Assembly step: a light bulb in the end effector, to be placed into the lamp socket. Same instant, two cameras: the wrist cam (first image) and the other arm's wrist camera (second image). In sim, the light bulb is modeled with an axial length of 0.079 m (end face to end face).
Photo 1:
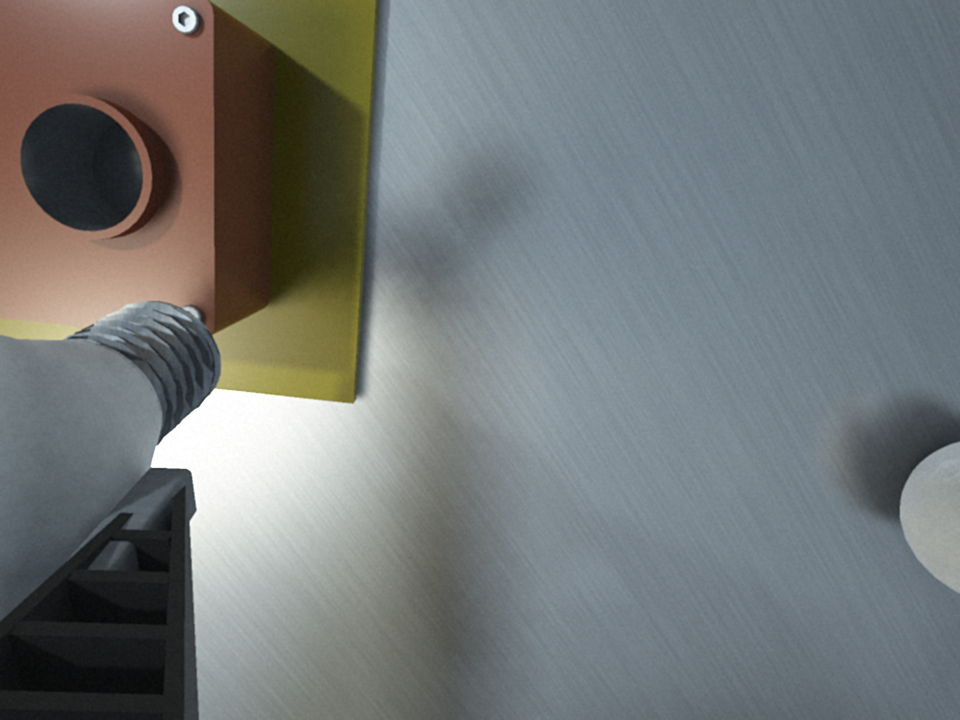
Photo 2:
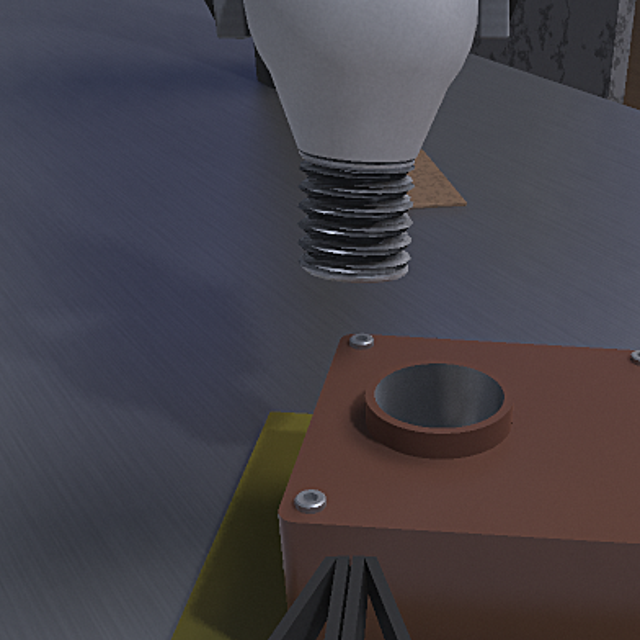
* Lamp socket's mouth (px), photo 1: (81, 168)
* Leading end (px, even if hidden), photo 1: (166, 355)
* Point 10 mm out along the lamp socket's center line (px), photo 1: (51, 167)
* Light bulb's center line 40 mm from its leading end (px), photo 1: (33, 447)
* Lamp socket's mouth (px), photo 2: (439, 394)
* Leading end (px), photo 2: (354, 268)
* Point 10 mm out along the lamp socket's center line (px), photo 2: (440, 350)
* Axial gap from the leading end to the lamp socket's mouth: 11 mm
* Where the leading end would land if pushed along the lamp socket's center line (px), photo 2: (355, 311)
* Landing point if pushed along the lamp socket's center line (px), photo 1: (189, 343)

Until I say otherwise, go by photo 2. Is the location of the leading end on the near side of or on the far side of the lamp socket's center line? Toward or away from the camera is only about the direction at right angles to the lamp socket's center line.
Far side

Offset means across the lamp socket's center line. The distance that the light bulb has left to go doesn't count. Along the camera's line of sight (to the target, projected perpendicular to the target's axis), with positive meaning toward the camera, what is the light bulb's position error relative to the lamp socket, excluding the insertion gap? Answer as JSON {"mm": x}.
{"mm": -39}

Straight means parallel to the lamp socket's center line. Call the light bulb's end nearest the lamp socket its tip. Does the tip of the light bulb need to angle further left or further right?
Further right

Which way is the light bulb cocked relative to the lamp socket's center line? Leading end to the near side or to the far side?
Near side

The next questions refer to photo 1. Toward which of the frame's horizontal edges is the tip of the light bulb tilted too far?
Toward the top edge

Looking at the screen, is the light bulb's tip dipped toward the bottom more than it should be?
No

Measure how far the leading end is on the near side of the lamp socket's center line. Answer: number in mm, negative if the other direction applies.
12

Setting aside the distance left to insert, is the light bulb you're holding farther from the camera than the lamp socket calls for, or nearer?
Nearer
